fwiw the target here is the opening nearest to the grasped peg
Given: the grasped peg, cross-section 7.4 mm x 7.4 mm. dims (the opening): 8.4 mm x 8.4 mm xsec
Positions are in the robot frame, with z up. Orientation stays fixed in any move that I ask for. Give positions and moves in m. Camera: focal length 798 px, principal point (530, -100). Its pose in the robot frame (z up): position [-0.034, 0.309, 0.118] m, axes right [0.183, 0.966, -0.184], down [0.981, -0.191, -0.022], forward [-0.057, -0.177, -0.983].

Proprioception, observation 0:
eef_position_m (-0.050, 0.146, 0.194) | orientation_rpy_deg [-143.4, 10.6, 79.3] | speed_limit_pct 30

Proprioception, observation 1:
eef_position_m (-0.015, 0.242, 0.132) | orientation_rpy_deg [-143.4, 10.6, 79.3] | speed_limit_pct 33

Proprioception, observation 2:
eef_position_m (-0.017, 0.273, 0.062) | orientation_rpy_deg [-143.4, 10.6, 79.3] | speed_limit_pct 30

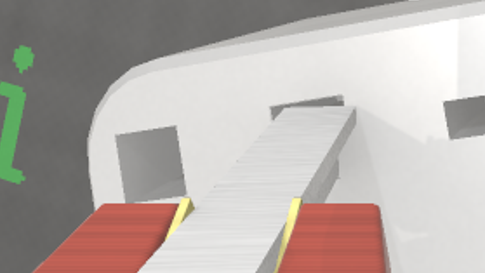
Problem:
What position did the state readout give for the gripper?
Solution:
(-0.017, 0.273, 0.062)
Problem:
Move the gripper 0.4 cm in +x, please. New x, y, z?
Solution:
(-0.013, 0.273, 0.062)
